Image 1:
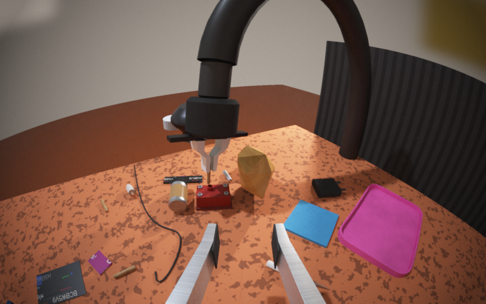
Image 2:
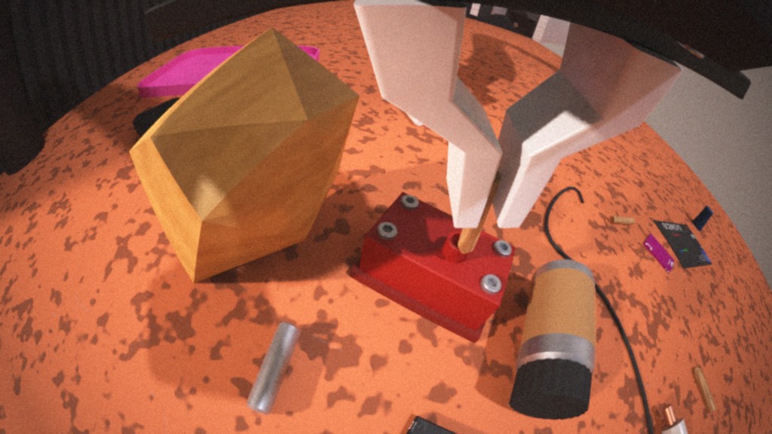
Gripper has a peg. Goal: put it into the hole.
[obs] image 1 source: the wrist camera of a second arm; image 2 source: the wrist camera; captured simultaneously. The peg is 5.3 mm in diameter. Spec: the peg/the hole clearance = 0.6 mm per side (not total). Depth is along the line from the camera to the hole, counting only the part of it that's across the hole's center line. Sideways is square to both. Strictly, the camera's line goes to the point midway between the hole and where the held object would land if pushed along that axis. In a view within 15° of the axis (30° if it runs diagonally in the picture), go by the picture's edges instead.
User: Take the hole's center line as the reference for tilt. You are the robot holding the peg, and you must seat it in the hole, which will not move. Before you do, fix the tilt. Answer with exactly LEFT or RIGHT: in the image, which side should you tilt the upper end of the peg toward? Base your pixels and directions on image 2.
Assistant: RIGHT

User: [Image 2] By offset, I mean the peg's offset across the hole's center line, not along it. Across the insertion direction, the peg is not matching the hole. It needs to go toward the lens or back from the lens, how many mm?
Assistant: Back from the lens, 3.7 mm.

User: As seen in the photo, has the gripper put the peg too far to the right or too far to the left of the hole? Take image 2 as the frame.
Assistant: It has put it too far to the right.

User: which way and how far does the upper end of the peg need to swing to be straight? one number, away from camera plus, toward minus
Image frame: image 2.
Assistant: +11°

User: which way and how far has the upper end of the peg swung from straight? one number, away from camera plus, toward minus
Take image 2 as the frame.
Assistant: -11°
